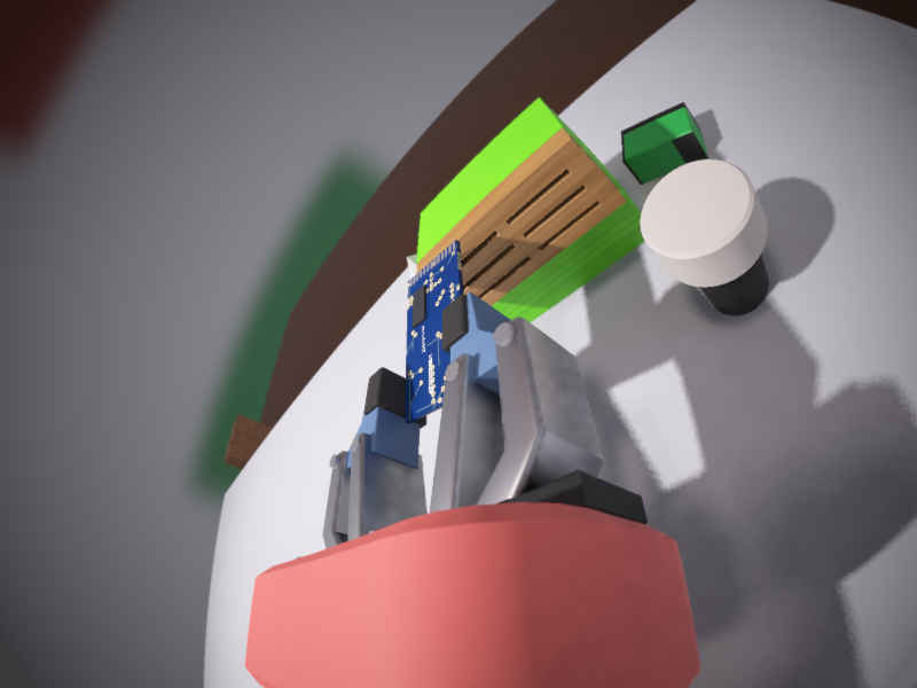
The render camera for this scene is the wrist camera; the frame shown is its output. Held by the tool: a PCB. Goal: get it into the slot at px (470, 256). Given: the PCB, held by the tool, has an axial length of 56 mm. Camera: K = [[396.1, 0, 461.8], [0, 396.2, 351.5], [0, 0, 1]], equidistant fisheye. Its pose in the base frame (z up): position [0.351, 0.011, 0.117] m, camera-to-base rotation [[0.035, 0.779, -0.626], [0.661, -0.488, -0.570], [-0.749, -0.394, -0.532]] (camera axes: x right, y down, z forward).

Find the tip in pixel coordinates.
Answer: (432, 261)
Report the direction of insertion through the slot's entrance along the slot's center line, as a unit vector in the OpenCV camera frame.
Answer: [-0.03, -0.78, 0.63]
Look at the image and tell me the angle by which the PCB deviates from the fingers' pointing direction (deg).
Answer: 12
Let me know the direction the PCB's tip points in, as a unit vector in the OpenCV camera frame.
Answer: [-0.05, -0.86, 0.51]
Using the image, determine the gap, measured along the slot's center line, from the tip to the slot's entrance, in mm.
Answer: 2.6
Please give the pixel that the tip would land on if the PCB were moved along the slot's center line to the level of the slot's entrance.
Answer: (432, 257)
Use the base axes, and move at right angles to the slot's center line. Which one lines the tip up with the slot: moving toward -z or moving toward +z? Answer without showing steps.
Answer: -z
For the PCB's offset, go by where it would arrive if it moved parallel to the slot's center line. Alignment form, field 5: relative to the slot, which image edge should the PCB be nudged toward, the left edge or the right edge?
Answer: Right edge
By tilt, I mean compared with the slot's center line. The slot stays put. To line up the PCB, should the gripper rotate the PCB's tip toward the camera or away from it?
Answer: Rotate the tip 8° away from the camera.
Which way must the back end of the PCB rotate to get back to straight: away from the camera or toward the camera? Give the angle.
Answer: Toward the camera, 8°
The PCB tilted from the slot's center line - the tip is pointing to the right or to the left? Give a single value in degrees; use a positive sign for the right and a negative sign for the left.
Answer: -1
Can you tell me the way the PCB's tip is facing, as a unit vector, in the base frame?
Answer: [-0.99, 0.09, 0.11]
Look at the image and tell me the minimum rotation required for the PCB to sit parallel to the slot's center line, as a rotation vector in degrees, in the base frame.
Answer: [0, -6, 5]
